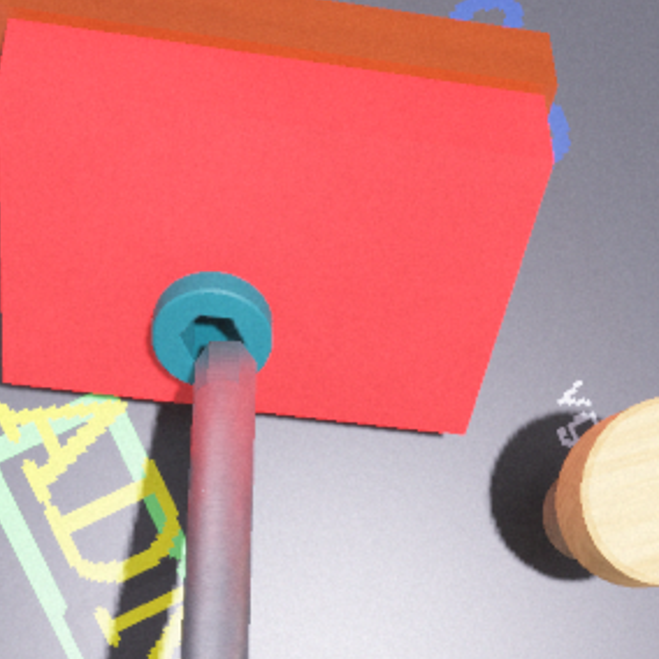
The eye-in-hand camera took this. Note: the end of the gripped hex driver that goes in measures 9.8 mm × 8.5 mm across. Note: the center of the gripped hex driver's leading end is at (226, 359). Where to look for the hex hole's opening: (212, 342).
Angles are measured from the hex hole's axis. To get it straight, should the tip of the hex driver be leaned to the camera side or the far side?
Lean it 2° to the far side.

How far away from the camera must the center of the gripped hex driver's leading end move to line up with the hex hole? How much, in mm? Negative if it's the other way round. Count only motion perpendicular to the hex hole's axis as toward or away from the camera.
-3.0

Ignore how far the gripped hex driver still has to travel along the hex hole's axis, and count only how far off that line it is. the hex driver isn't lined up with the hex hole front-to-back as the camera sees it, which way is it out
back, away from the camera

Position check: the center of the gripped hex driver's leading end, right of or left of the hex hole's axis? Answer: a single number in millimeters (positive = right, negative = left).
2.3

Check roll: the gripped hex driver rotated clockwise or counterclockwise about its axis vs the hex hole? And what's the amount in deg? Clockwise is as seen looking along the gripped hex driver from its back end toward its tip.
counterclockwise, 8°
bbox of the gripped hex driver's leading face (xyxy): [201, 341, 250, 377]
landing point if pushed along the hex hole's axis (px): (226, 358)
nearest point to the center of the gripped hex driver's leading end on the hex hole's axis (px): (212, 343)
